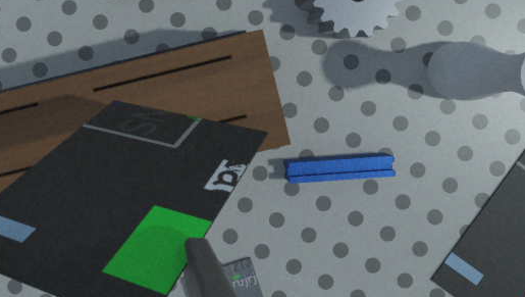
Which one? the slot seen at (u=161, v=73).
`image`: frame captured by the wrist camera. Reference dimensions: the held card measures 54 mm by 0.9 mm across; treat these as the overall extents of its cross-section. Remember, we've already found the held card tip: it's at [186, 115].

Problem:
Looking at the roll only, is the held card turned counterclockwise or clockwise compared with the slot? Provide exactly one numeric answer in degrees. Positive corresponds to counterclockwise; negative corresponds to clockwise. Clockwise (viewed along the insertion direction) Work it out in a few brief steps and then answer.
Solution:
Across its tip, its midline runs from [117, 101] to [263, 132]
Matched to the slot, that would run from [121, 122] to [261, 108]
So it's rolled about 18° clockwise
=> -18
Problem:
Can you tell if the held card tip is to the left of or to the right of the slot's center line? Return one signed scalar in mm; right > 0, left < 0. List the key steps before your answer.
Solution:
Tip at [186, 115], slot at [161, 73]
Gap along the axis ≈ 32.3 mm
Pushed straight in, it lands at [178, 107]
Its miss has a component of 16.8 px right
Scale that way ≈ 2.62 px/mm
Offset = 16.8 / 2.62 = 6.4 mm
=> 6.4
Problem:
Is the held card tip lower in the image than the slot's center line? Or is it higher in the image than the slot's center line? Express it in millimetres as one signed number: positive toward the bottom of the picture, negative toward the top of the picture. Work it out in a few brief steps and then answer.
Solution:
Tip at [186, 115], slot at [161, 73]
Gap along the axis ≈ 32.3 mm
Pushed straight in, it lands at [178, 107]
Its miss has a component of 33.7 px toward the bottom of the picture
Scale that way ≈ 2.62 px/mm
Offset = 33.7 / 2.62 = 12.9 mm
=> 12.9
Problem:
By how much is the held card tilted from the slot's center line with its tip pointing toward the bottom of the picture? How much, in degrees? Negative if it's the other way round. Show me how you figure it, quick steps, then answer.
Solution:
Tip at [186, 115]
50 mm back along its center line: [112, 195]
If it were straight, that would be at [205, 136]
The difference has a component of 65.9 px toward the bottom of the picture
At about 3.98 px/mm, that's 65.9 / 3.98 = 16.6 mm
Its back end leans asin(16.6 / 50) = 19° that way, so its tip points toward the top of the picture
=> -19
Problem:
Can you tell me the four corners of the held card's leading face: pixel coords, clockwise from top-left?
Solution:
[117, 100], [263, 130], [263, 133], [117, 102]
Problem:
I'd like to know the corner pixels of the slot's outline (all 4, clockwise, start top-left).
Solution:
[95, 88], [227, 55], [228, 59], [96, 91]
